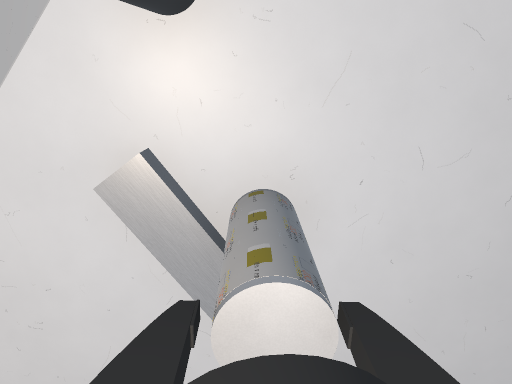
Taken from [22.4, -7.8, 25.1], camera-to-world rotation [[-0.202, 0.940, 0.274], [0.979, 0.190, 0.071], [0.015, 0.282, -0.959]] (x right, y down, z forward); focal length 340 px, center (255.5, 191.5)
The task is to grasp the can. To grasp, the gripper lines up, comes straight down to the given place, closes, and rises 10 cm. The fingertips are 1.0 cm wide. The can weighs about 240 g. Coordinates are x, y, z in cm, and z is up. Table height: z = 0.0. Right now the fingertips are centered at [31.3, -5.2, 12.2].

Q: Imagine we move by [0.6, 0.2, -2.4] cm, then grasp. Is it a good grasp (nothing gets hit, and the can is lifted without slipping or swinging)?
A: Yes

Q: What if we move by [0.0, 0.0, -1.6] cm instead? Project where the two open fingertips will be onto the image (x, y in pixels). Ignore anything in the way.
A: [204, 289] and [330, 291]

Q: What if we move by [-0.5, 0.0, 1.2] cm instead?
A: [197, 317] and [348, 319]

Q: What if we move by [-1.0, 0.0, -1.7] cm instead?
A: [208, 270] and [334, 272]

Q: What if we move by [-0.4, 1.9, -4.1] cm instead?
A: [246, 263] and [355, 265]

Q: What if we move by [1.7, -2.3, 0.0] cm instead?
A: [144, 332] and [279, 334]

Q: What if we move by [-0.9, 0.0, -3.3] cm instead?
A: [211, 255] and [327, 257]

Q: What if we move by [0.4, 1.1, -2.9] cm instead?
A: [227, 286] and [342, 287]

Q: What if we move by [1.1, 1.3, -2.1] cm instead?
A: [228, 306] and [347, 307]
